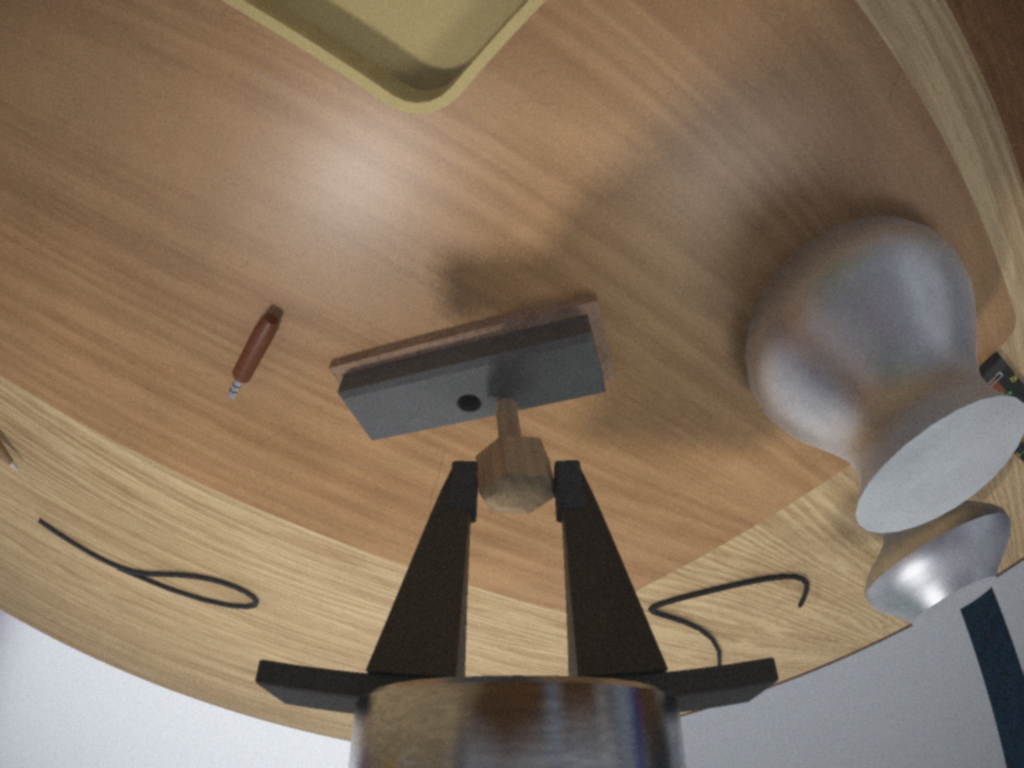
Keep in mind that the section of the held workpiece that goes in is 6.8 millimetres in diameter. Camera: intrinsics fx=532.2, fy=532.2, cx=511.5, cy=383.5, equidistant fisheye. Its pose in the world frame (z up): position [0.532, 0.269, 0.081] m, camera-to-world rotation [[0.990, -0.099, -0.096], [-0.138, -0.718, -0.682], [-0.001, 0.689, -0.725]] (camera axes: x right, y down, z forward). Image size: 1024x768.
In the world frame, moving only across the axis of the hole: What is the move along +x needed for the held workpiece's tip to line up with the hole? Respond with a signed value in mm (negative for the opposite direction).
-11.2
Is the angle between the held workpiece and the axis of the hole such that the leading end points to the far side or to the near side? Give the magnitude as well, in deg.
far side, 1 degree
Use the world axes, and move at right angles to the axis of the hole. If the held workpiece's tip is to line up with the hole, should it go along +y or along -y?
+y
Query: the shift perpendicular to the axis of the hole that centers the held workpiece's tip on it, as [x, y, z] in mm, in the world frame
[-11.2, 1.8, 0.0]
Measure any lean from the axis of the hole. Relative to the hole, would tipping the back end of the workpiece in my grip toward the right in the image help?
No
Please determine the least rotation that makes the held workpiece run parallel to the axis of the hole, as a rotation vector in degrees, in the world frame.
[-1, -6, 0]
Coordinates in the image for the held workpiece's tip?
(505, 405)
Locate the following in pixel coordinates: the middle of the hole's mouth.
(469, 403)
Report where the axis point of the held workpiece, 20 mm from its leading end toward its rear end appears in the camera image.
(512, 455)
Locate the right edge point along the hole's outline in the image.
(481, 404)
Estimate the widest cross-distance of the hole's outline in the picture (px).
24 px
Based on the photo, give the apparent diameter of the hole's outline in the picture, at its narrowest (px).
17 px
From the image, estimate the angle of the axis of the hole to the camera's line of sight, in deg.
46 degrees
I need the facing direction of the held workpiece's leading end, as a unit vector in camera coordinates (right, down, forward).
[-0.11, -0.68, 0.72]
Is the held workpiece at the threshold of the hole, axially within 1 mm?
yes
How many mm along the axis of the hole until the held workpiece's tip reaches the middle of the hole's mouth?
0.5 mm
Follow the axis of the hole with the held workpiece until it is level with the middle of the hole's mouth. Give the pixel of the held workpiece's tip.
(505, 404)
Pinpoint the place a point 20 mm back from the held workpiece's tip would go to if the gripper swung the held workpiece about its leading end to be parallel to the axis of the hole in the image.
(504, 455)
